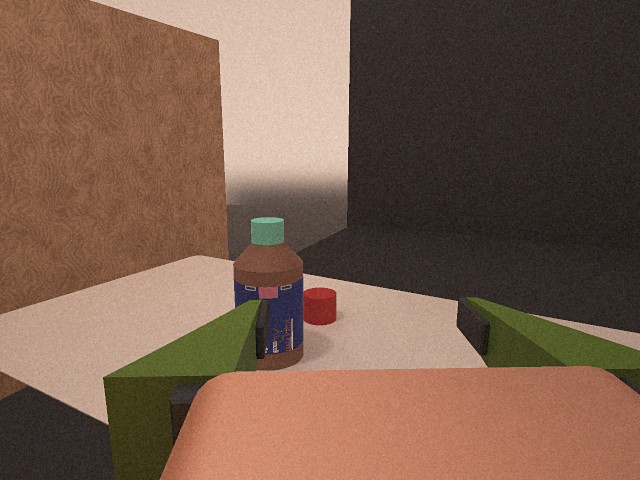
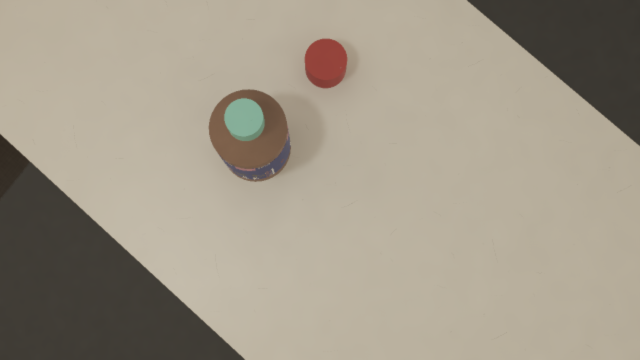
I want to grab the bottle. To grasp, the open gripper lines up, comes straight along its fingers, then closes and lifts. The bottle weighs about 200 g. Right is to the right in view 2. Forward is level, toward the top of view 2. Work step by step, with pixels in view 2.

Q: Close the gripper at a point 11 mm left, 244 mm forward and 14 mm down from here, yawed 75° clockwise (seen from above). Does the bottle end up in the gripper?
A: Open fingertips: (238, 77) and (245, 161)
Their height above the table: 124 mm
Way in: clear.
The fingers overlap it by 12 mm from their tips.
Width at the pads: 27 mm
Once gripped, the pads press on it about 10° from head-on.
Weight: about 200 g
Center of mass: (251, 136)
The pads can hold that.
Answer: Yes.
